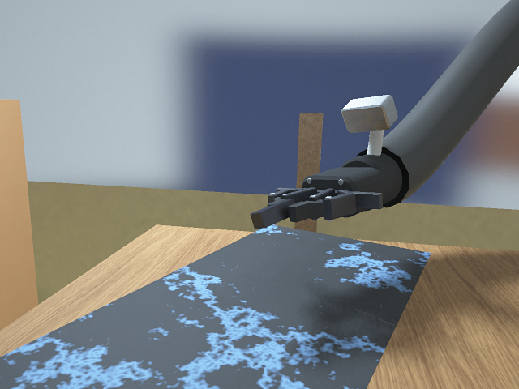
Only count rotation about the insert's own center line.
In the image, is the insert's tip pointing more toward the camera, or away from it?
Toward

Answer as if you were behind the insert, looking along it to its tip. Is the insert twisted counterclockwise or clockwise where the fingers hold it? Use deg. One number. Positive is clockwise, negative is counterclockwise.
+12

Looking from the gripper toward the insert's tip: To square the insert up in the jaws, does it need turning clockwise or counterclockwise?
Counterclockwise
